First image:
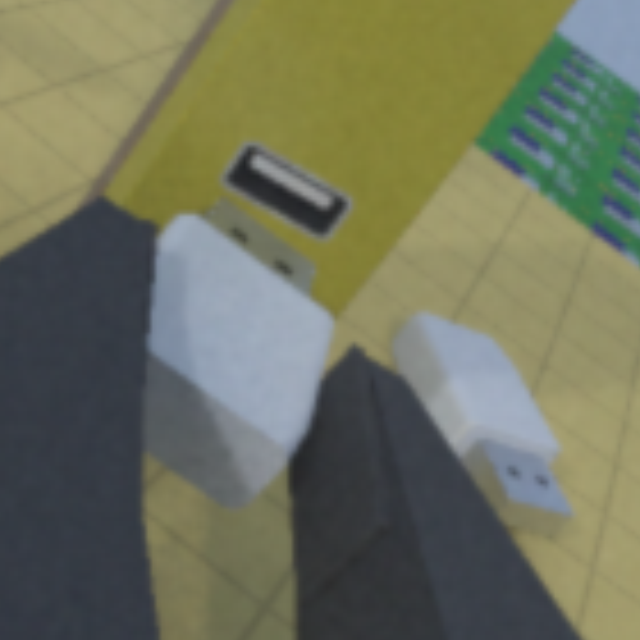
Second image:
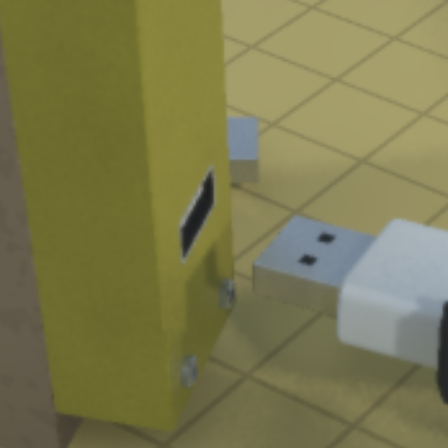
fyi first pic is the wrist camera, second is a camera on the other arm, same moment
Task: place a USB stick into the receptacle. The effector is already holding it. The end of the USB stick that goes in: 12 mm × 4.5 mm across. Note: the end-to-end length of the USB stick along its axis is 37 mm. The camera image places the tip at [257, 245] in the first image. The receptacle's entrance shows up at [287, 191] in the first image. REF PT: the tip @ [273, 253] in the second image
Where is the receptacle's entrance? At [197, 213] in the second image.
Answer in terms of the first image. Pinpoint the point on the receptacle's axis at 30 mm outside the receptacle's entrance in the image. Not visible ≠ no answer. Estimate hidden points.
[287, 340]

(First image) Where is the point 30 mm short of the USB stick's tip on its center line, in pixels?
[199, 384]

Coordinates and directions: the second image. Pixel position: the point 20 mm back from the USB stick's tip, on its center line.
[428, 295]

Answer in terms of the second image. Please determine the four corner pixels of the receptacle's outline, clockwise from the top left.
[212, 166], [214, 202], [182, 261], [180, 224]

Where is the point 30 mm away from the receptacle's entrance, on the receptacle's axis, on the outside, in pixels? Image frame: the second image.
[441, 252]

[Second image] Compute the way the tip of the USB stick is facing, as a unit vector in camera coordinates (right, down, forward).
[-0.94, -0.28, 0.21]

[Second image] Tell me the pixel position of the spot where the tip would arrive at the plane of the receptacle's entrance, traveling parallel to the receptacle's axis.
[194, 240]

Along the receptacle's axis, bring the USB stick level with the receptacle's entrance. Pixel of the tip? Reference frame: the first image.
[258, 202]

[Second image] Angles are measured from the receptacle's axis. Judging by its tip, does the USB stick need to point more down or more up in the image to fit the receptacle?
down

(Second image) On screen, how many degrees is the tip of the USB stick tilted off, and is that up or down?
5.4°, up

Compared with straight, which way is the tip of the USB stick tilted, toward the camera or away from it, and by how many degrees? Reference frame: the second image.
Away from the camera, 7.9°

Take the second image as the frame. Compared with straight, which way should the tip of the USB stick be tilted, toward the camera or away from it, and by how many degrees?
Toward the camera, 7.9°

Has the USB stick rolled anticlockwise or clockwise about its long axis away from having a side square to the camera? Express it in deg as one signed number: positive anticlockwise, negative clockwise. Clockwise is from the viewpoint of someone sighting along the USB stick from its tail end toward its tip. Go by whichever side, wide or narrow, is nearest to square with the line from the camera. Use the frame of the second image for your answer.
35.4

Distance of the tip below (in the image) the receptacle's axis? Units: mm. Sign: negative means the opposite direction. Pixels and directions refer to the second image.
3.3
